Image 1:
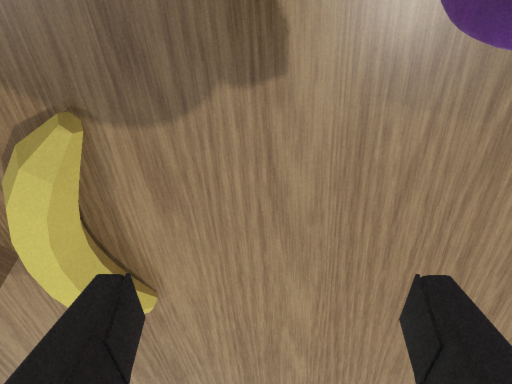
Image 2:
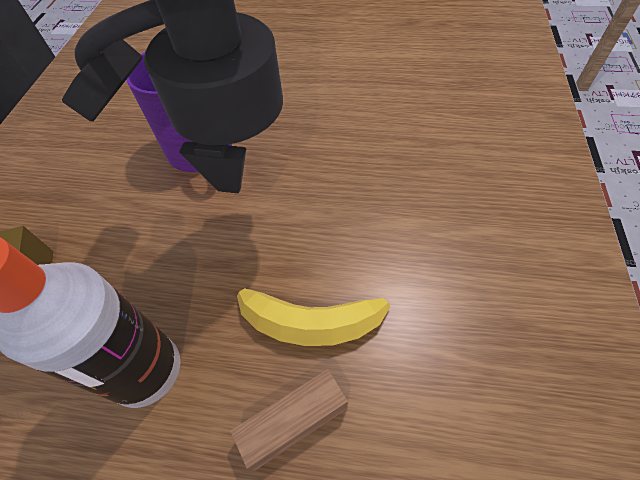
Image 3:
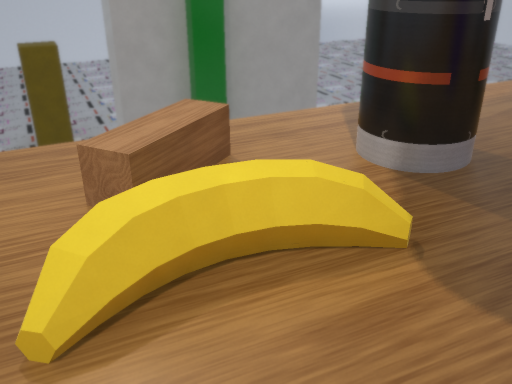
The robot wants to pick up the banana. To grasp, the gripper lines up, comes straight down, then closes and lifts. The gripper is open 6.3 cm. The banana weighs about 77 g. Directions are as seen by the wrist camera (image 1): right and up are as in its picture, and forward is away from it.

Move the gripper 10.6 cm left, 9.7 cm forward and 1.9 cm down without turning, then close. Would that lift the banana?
No.

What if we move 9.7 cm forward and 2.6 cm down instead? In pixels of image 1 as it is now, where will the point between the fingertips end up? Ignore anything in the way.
[263, 300]

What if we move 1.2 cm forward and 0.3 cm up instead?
[269, 274]

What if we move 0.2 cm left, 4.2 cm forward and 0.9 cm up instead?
[261, 237]

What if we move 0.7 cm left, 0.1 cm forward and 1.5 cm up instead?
[240, 231]

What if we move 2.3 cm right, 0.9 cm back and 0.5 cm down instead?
[381, 332]
